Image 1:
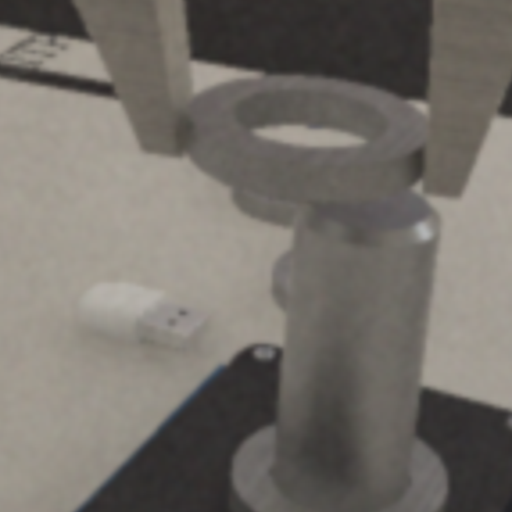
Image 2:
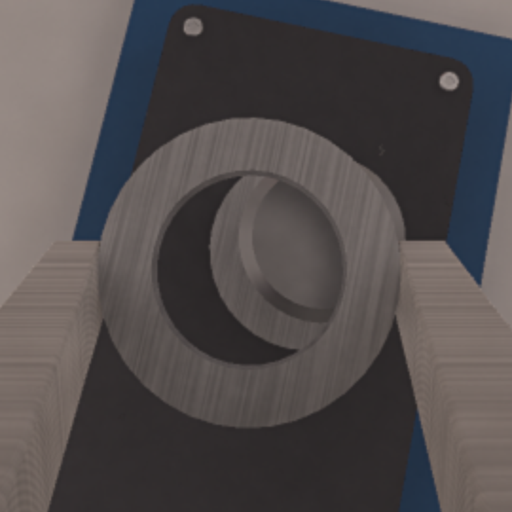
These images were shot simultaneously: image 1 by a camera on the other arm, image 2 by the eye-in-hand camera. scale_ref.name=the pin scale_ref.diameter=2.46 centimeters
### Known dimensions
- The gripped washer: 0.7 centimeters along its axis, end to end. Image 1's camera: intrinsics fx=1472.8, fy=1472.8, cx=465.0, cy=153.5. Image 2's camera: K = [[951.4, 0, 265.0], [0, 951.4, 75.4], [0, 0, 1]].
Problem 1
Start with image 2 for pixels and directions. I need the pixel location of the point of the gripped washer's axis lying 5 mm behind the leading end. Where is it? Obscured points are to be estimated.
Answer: [249, 267]
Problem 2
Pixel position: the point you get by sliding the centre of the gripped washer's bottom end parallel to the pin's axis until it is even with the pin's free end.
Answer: [251, 269]
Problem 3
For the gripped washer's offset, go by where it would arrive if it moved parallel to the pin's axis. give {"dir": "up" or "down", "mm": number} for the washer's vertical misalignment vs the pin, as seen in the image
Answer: {"dir": "down", "mm": 5}
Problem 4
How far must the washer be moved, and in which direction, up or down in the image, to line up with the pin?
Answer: 5 mm up
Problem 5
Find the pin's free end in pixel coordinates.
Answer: [322, 236]
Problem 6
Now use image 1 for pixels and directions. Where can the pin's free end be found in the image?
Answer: [370, 203]
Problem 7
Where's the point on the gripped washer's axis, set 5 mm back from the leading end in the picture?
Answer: [310, 125]
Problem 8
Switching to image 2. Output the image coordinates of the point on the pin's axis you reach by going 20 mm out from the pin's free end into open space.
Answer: [332, 228]
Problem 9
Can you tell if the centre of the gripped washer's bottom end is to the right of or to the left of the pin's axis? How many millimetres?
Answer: Left, 10 mm
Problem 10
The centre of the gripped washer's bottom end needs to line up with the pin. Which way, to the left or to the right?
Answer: Right
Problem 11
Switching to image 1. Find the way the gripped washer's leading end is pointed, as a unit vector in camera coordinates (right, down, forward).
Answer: [-0.12, 0.92, 0.37]
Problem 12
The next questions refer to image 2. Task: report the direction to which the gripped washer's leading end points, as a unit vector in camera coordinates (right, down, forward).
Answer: [0.00, 0.21, 0.98]
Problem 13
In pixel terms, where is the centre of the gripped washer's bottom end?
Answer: [250, 268]
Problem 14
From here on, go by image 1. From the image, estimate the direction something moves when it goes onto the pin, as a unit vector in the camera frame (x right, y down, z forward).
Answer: [-0.12, 0.92, 0.37]
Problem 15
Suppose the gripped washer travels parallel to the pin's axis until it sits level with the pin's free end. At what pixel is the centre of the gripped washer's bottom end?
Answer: [303, 205]
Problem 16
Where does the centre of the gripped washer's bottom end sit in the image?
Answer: [307, 154]
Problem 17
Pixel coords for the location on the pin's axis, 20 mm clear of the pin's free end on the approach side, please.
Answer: [382, 91]
